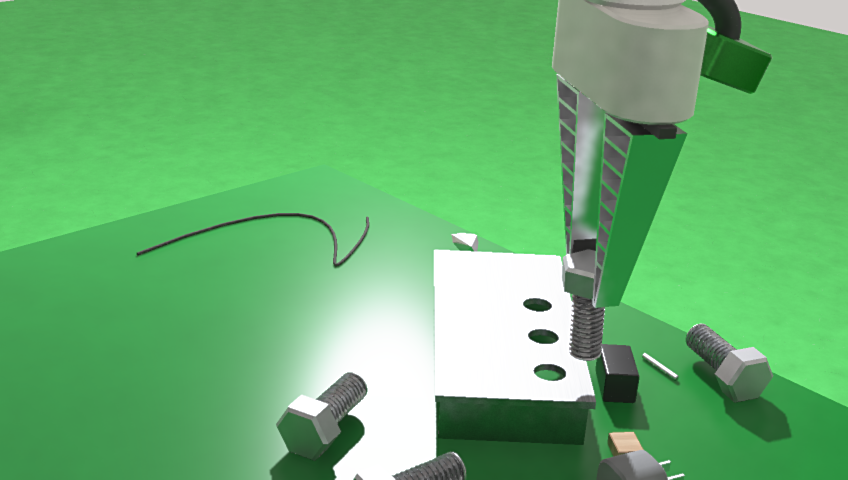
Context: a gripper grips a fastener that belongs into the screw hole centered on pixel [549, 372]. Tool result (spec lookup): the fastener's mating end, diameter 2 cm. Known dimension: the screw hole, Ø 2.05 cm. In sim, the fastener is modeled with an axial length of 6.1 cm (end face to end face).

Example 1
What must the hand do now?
Swing the fastener's top 2.9 degrees right, pivoting on its tip. Move the fastener 19.4 mm left and 2.7 mm farther from the camera. Then slide it straight in.
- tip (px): [584, 353]
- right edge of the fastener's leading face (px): [600, 354]
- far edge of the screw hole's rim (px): [551, 363]
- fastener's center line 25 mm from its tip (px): [587, 316]
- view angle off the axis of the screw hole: 58.6 degrees
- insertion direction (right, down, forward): [-0.05, 0.90, 0.43]
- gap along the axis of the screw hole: 18.3 mm
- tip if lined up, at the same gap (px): [552, 346]
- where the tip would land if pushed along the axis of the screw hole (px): [581, 378]
